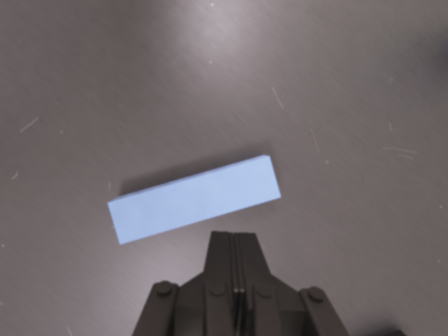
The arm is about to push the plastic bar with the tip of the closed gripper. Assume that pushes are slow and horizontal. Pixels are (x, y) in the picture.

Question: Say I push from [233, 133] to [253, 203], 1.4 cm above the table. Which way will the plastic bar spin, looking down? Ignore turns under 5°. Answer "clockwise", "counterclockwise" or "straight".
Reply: clockwise
